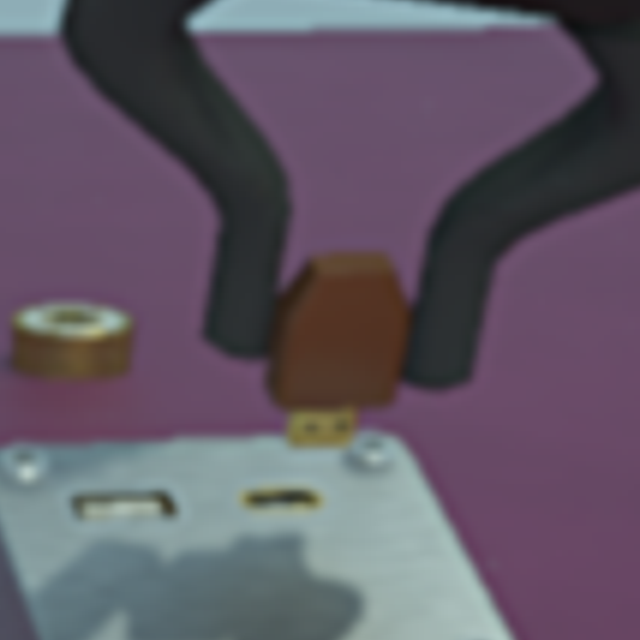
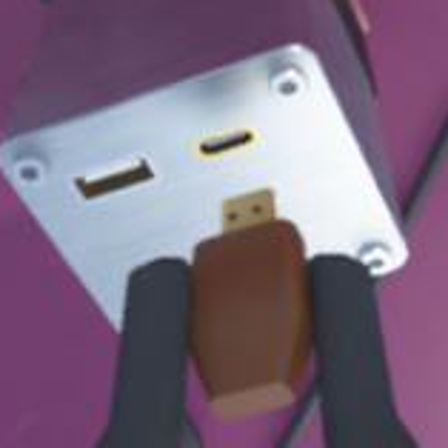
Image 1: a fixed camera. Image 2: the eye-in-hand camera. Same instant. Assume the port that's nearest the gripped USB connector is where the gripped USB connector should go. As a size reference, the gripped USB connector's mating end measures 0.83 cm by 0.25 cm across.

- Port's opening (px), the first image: [281, 499]
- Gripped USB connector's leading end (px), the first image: [319, 443]
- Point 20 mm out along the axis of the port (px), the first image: [306, 361]
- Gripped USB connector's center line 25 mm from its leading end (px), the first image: [351, 267]
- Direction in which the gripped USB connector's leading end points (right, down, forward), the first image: [-0.01, 0.83, 0.56]
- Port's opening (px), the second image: [226, 142]
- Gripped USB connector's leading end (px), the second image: [247, 197]
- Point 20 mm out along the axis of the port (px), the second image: [225, 267]
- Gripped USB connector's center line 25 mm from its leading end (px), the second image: [252, 395]
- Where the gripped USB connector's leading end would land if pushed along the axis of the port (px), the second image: [246, 144]
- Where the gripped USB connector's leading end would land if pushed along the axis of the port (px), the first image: [308, 507]
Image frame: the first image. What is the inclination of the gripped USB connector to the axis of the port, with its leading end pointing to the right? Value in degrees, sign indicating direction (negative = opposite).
0
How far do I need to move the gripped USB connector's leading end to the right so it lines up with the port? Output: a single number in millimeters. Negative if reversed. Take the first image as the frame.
-3.2
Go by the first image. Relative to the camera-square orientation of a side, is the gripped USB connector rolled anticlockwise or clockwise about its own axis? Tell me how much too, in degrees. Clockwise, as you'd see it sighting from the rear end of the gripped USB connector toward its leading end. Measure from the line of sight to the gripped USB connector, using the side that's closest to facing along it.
Can't tell exactly from this view: somewhere between 13 degrees anticlockwise and 49 degrees anticlockwise. I'd look again from closer, or from another side.
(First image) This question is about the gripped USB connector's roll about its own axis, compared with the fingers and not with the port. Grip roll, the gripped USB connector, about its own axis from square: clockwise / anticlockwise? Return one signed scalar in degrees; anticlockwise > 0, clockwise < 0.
20
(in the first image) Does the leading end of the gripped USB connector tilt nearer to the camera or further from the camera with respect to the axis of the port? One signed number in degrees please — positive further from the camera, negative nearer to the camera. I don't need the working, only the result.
1
